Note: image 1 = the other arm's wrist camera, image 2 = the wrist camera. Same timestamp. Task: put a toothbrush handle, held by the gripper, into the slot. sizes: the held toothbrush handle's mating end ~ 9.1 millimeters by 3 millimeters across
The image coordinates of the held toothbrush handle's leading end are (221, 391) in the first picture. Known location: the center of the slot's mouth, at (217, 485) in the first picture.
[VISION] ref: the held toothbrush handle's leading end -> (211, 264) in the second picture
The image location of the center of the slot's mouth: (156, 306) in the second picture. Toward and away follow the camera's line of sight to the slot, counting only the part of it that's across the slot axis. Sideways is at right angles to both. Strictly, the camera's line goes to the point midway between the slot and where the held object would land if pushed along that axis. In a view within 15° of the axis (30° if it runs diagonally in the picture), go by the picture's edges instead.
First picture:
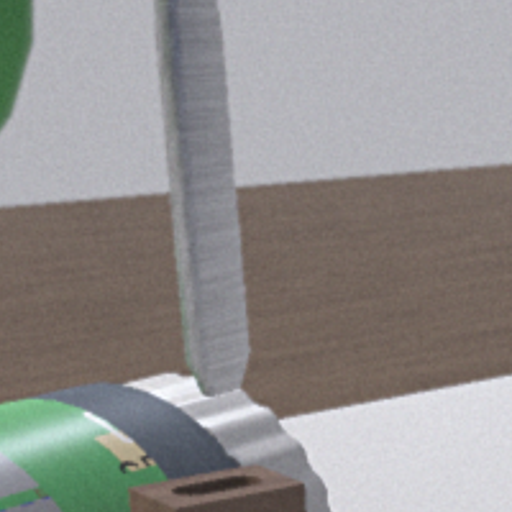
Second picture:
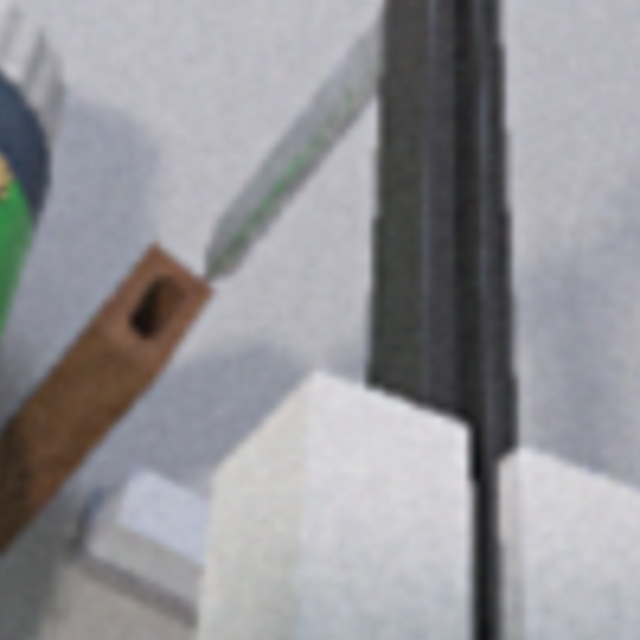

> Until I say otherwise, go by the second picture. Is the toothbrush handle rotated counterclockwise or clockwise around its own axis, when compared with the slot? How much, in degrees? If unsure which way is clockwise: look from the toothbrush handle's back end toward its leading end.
Counterclockwise, 22°

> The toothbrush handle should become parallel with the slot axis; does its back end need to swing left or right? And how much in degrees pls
Right, 2°

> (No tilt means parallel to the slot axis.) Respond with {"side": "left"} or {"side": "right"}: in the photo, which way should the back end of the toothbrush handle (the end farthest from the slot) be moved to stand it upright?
{"side": "right"}
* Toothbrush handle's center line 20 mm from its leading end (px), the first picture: (205, 213)
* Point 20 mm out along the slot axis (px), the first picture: (204, 314)
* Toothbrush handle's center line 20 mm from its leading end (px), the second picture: (288, 167)
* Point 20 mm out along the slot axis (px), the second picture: (232, 217)
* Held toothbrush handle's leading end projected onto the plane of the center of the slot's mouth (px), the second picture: (169, 313)
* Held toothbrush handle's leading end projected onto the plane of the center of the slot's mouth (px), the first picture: (228, 488)

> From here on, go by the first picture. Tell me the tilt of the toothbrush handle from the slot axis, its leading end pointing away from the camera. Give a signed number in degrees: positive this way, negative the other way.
-1
